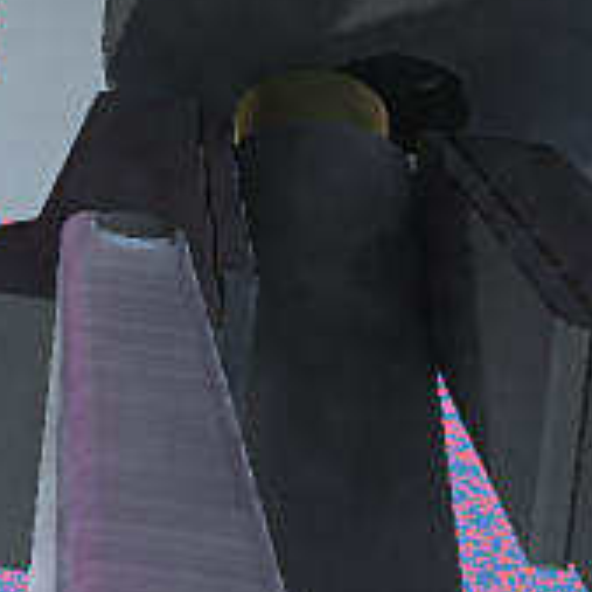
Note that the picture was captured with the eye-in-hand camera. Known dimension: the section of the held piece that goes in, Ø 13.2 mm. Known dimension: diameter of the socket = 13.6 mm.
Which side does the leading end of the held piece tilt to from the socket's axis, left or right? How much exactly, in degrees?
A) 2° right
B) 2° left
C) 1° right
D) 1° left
B

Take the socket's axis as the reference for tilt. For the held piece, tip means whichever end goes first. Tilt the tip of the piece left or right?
Right

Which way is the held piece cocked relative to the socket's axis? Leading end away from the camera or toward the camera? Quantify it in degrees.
2° toward

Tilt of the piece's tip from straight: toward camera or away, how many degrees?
Toward, 2°

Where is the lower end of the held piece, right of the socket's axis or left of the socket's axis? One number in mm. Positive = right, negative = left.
-7

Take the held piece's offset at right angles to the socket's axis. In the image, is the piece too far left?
Yes

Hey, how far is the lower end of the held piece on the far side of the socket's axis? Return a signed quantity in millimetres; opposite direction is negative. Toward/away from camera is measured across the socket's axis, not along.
0
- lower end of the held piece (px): [310, 114]
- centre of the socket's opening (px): [391, 107]
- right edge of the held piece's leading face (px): [382, 112]
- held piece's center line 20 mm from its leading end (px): [322, 320]
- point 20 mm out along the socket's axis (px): [406, 308]
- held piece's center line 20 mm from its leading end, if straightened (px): [314, 315]
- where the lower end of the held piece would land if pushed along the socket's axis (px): [310, 110]
